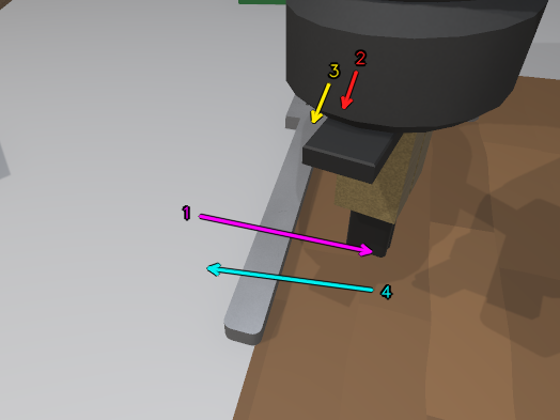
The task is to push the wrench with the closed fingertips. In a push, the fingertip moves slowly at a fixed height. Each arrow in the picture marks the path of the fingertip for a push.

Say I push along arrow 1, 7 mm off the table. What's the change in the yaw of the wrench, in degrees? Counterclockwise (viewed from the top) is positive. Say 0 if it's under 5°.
32
